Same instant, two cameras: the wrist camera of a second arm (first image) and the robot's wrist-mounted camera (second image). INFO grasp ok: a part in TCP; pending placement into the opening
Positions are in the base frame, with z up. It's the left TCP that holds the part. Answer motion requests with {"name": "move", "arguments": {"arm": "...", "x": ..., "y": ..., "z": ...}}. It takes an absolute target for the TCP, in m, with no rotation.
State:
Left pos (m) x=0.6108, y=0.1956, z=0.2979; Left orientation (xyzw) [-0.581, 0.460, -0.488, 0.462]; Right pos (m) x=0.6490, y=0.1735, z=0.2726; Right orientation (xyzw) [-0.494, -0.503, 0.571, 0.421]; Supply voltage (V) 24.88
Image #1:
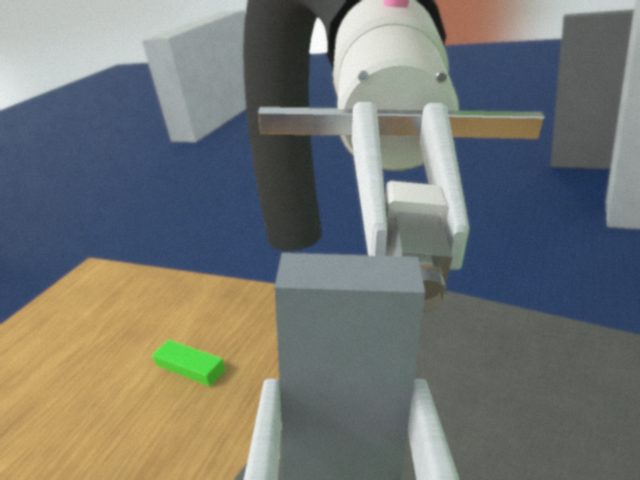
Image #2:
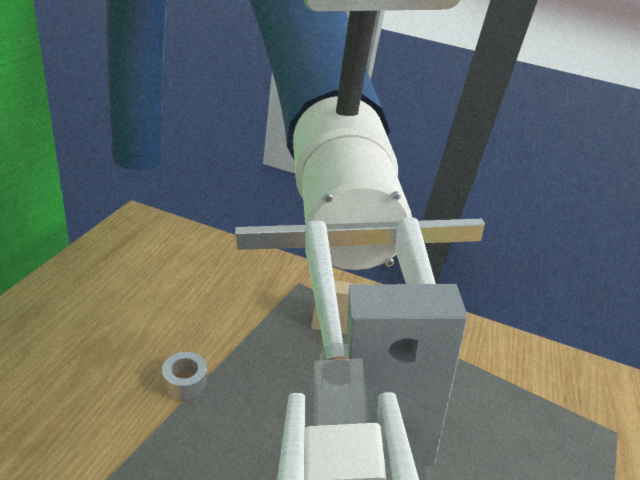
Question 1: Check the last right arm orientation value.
[-0.494, -0.503, 0.571, 0.421]
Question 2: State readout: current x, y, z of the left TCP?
x=0.6108, y=0.1956, z=0.2979
